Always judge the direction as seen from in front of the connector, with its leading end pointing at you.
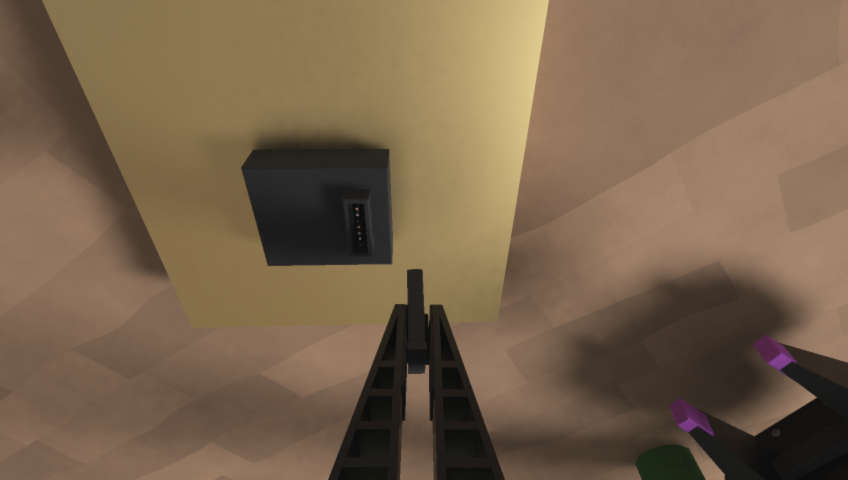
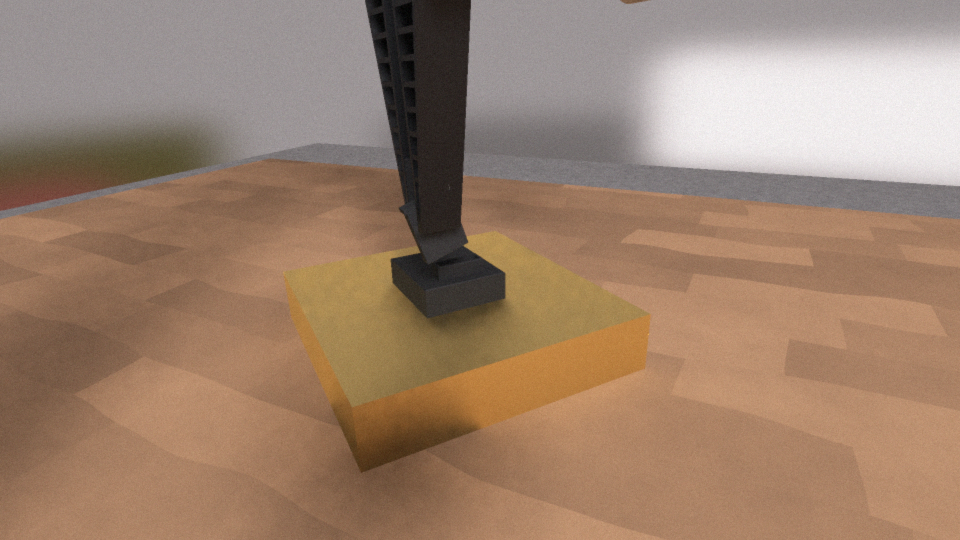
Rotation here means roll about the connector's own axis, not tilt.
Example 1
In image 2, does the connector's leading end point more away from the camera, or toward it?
Away
